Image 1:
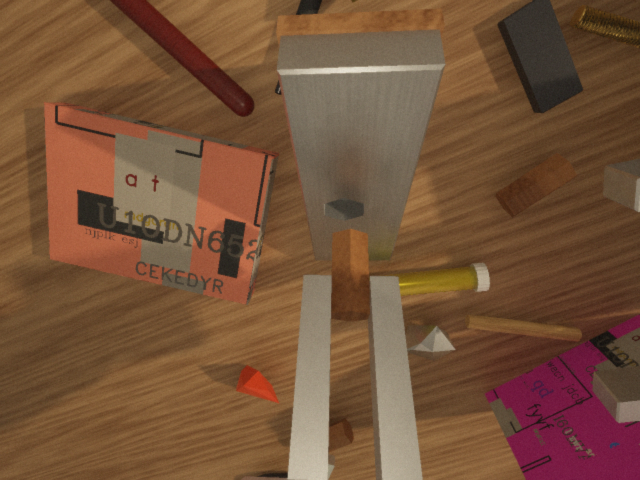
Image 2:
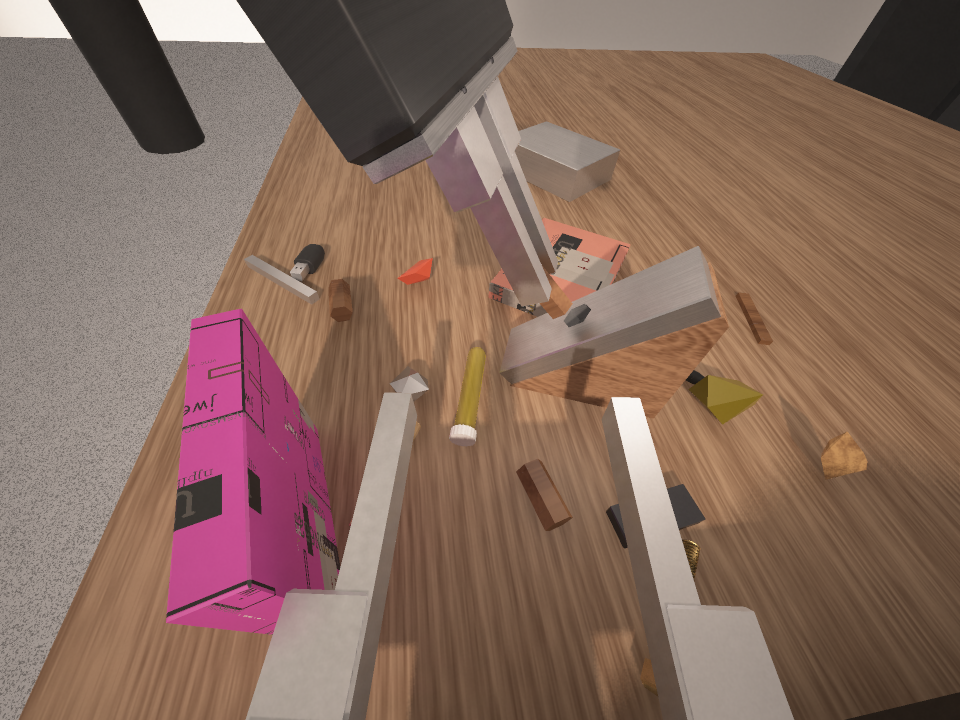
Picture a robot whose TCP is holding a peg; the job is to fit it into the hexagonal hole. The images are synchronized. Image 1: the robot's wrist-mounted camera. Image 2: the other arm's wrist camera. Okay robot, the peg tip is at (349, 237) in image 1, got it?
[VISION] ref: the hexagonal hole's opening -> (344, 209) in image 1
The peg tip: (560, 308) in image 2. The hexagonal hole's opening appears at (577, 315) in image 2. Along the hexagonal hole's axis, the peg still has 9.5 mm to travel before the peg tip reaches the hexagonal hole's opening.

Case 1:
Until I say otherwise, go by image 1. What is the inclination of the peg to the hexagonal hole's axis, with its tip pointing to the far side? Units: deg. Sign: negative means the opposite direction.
0.0
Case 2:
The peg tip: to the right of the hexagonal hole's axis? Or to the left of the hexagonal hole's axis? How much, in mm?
Right, 2.0 mm
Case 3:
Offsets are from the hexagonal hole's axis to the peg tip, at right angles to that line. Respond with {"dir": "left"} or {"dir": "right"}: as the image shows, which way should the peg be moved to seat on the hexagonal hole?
{"dir": "left"}
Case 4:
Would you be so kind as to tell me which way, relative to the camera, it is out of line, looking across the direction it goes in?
Away from the camera
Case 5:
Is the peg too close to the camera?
No.
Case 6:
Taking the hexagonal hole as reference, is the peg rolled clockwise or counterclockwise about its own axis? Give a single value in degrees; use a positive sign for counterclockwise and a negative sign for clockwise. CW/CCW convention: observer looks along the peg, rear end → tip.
-2.2
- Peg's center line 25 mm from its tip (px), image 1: (349, 304)
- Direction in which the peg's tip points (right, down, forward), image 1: [0.03, -0.90, 0.43]
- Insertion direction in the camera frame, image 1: [0.03, -0.90, 0.43]
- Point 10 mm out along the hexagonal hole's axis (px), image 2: (566, 302)
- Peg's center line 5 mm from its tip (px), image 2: (555, 302)
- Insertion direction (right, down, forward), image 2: [0.65, 0.60, 0.47]
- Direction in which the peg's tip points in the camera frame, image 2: [0.65, 0.60, 0.47]
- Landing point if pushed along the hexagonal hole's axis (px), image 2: (570, 320)
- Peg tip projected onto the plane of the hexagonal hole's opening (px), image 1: (349, 215)
